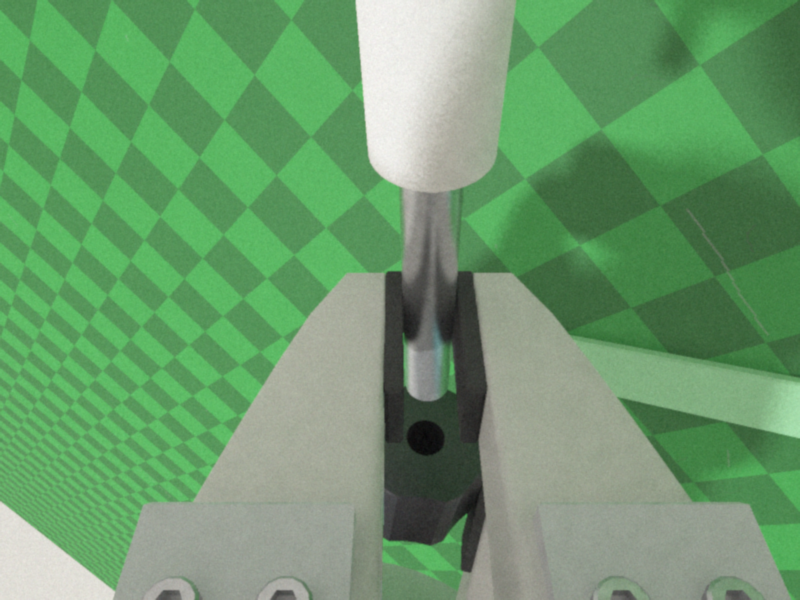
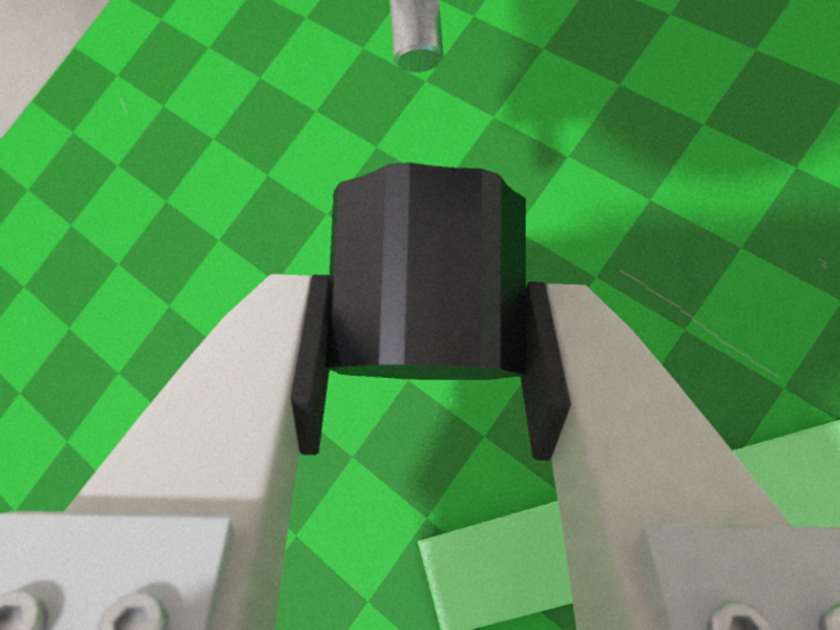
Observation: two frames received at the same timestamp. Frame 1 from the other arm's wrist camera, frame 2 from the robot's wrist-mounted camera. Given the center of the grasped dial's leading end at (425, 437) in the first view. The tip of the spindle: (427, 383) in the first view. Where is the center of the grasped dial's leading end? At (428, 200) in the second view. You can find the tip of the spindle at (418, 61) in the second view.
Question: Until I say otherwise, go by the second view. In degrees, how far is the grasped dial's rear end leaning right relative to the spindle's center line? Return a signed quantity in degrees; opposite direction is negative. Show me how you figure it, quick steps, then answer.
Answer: Leading end at (428, 200)
20 mm back along its center line: (425, 355)
If it were straight, that would be at (440, 355)
The difference has a component of 15.2 px left
At about 8.11 px/mm, that's 15.2 / 8.11 = 1.9 mm
Its rear end leans asin(1.9 / 20) = 5° that way, so its leading end points right
Final answer: -5
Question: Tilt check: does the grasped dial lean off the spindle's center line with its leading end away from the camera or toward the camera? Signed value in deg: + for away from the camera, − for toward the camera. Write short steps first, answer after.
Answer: Leading end at (428, 200)
20 mm back along its center line: (425, 355)
If it were straight, that would be at (440, 355)
The difference has a component of 0.4 px toward the camera
At about 0.49 px/mm, that's 0.4 / 0.49 = 0.8 mm
Its rear end leans asin(0.8 / 20) = 2° that way, so its leading end points away from the camera
Final answer: +2
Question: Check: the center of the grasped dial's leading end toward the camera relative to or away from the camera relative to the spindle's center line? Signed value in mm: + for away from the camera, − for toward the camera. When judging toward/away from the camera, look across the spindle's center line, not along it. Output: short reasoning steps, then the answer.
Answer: The second view: leading end at (428, 200), spindle at (418, 61)
The first view: leading end at (425, 437), spindle at (427, 383)
Let g be the gap along the axis, d the offset away from the second view's camera, and s the offset to the right in the second view
s ≈ -0.1 mm
In the second view it looks 16.5 mm out along the axis: 0.87 g + 0.49 d = 16.5
In the first view it looks 9.6 mm out along the axis: 0.51 g - 0.84 d + 0.2 s = 9.6
Solving: g = 18.9 mm, d = 0.0 mm
Final answer: 0.0
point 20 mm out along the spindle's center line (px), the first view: (425, 440)
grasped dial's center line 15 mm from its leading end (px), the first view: (417, 472)
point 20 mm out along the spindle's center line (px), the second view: (429, 207)
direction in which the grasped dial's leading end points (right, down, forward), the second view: [0.03, -0.99, 0.17]
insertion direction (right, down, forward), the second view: [-0.07, -0.99, 0.13]
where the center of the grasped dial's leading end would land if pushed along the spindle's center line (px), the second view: (418, 61)
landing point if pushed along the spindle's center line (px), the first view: (426, 382)
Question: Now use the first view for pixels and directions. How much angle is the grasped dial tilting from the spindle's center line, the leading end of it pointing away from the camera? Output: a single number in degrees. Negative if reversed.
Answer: +1
